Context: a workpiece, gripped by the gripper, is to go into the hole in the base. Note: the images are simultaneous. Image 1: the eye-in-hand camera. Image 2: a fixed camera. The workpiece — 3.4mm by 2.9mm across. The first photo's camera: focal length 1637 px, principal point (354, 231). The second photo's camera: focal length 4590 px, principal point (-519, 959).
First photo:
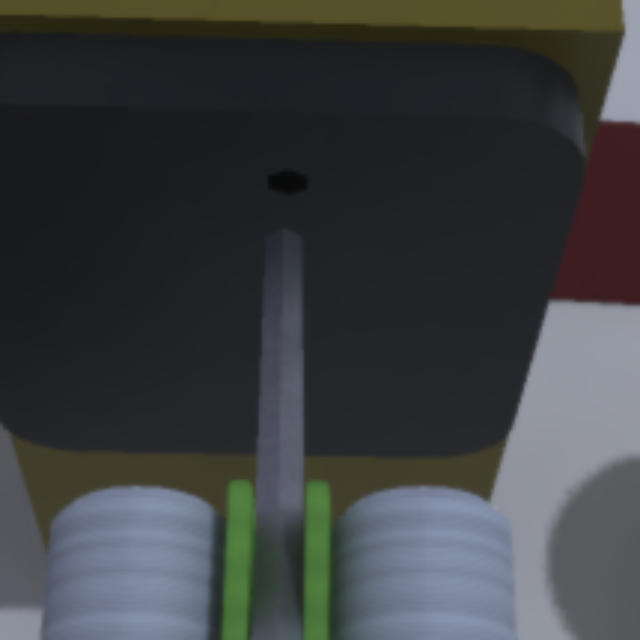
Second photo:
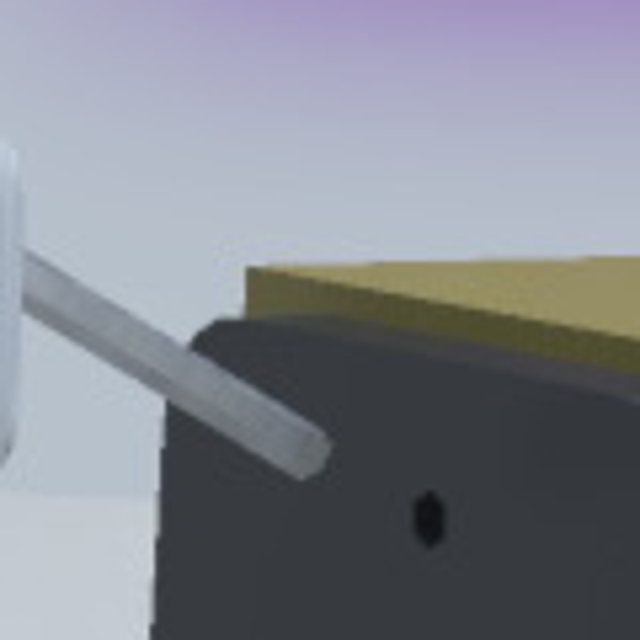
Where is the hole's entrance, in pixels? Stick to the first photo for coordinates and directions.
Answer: (287, 182)

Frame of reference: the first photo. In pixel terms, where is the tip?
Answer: (284, 244)

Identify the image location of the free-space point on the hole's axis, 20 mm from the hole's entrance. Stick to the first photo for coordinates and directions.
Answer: (282, 391)

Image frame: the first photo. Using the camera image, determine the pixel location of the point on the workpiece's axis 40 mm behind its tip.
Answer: (278, 583)

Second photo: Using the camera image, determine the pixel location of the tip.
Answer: (314, 457)

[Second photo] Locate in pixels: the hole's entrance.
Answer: (429, 519)

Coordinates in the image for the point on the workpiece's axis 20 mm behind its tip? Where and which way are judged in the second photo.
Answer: (80, 315)

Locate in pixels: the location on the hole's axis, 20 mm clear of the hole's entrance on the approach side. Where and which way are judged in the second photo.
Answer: (160, 534)

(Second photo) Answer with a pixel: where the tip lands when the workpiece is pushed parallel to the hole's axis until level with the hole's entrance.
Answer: (433, 452)

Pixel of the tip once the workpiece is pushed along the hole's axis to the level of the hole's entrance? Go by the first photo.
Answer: (286, 153)

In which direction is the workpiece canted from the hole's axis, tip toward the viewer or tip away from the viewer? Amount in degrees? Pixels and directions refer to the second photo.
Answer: away, 6°

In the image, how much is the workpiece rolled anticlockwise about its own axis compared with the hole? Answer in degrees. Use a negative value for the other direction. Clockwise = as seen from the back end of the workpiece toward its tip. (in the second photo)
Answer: 3

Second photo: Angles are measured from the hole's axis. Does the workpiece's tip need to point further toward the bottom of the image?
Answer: No

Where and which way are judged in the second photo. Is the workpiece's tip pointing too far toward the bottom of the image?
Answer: Yes
